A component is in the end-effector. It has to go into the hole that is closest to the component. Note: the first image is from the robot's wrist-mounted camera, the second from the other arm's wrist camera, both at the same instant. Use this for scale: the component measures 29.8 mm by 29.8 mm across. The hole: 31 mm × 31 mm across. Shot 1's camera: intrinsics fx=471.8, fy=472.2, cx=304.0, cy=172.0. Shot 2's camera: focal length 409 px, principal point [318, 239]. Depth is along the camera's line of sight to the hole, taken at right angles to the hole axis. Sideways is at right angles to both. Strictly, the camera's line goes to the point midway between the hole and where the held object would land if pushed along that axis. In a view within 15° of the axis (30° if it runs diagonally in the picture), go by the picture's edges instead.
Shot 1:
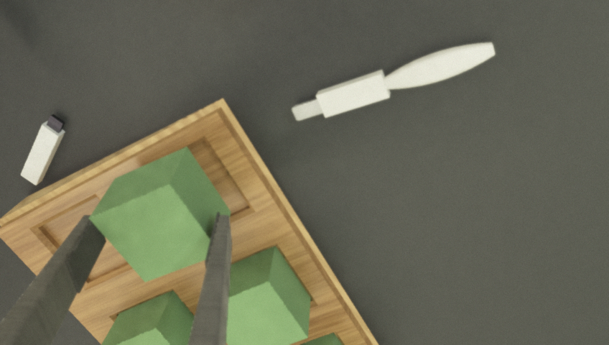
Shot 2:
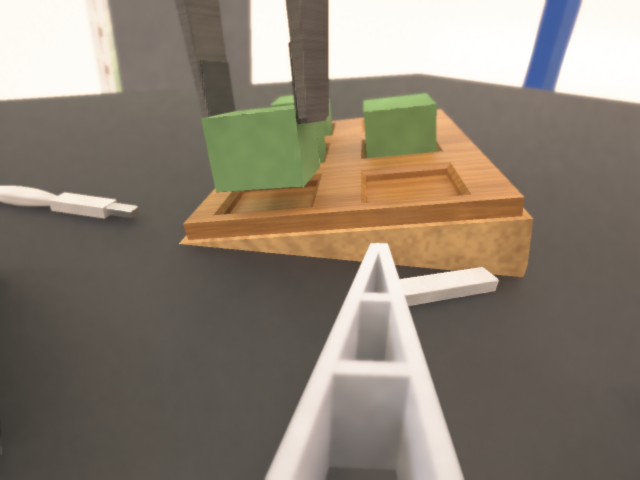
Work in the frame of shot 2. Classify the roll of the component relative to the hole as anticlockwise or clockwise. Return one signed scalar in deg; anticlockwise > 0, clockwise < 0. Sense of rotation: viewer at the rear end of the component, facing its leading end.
-4
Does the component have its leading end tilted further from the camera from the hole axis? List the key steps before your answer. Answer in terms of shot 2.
If it were straight, the component would be seen about 73° from end-on
It's seen about 79° from end-on
Its rear end leans 79 - 73 = 6° further from the camera, so its leading end points nearer to the camera
Final answer: No
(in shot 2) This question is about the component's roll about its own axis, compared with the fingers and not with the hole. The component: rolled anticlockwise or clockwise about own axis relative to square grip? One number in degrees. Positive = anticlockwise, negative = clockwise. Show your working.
Across its leading end, its midline runs from [232, 181] to [313, 176]
Square in the fingers, that would run from [242, 177] to [305, 180]
So it's rolled about 25° anticlockwise
Final answer: +25
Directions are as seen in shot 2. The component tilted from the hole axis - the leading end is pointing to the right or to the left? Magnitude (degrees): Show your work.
Leading end at [272, 179]
20 mm back along its center line: [263, 120]
If it were straight, that would be at [261, 121]
The difference has a component of 1.9 px to the right
At about 3.0 px/mm, that's 1.9 / 3.0 = 0.6 mm
Its rear end leans asin(0.6 / 20) = 2° that way, so its leading end points to the left
Final answer: Left, 2 degrees
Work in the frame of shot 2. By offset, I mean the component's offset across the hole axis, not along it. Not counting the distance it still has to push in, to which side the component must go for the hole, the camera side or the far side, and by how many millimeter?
To the far side, 5.4 mm.
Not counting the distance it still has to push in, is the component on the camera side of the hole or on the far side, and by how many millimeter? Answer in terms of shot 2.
On the camera side, 5.4 mm.
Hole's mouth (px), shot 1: [192, 194]
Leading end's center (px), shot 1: [174, 195]
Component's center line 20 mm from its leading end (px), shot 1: [159, 229]
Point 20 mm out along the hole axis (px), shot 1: [176, 222]
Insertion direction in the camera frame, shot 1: [0.05, -0.43, 0.90]
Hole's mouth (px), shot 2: [272, 192]
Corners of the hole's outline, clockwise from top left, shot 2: [242, 182], [317, 175], [308, 205], [219, 212]
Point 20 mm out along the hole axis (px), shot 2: [262, 139]
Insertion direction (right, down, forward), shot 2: [0.12, 0.89, 0.45]
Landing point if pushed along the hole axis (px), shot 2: [275, 197]
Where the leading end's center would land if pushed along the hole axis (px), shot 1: [180, 186]
